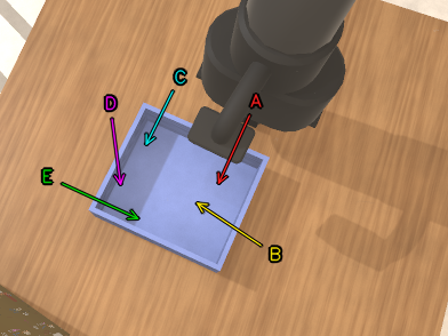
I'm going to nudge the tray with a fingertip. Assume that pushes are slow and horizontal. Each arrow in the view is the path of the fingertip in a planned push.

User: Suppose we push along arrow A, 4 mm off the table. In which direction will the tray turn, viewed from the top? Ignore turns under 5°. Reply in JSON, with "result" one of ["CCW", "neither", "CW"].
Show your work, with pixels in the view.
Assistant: The push goes from (249, 115) to (218, 182).
In the view, it goes mostly down.
The center of mass is at (180, 189).
The push's line passes right of the center of mass.
Pushing down, right of the center of mass, turns it clockwise.
Answer: {"result": "CW"}
